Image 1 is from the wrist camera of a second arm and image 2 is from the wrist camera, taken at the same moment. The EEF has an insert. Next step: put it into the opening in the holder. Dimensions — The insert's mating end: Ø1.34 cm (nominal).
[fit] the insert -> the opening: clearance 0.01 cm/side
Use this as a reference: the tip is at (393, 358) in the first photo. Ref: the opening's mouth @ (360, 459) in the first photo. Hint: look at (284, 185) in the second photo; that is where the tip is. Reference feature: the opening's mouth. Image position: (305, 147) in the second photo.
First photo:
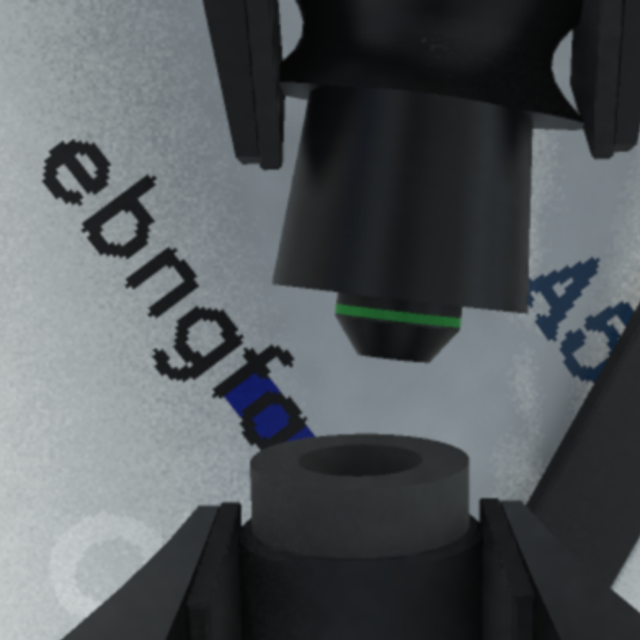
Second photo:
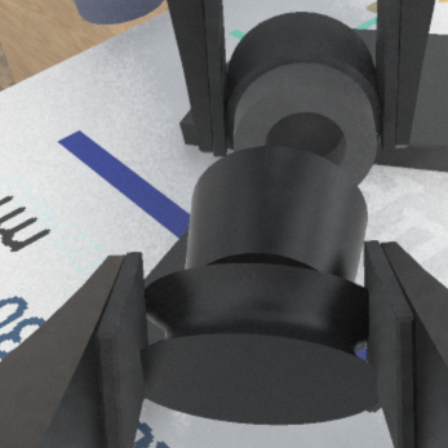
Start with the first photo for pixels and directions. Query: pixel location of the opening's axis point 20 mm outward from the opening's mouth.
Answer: (357, 275)
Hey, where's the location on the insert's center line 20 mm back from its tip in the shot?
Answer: (414, 169)
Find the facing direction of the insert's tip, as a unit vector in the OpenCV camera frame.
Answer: [-0.11, 0.99, 0.11]
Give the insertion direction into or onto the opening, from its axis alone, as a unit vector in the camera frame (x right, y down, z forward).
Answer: [0.00, 0.97, 0.26]
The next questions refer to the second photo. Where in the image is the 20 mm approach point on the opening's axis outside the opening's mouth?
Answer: (309, 217)
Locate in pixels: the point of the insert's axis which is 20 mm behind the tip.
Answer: (269, 277)
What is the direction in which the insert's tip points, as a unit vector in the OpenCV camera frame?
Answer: [0.06, -0.68, 0.73]
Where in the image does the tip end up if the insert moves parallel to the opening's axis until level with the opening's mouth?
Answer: (282, 147)
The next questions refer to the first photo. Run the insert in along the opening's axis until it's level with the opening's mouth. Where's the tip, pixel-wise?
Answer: (394, 459)
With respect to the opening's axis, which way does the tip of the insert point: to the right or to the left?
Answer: left
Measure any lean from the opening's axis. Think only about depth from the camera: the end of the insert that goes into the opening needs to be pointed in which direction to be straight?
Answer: Away from the camera
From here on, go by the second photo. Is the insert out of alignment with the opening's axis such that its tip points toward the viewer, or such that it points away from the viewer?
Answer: toward
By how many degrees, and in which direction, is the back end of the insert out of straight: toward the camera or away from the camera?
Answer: 8.3°, away from the camera
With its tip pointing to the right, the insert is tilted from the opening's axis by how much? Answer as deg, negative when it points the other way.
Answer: +7.2
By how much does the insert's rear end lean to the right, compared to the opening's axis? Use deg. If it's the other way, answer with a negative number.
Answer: -7.2
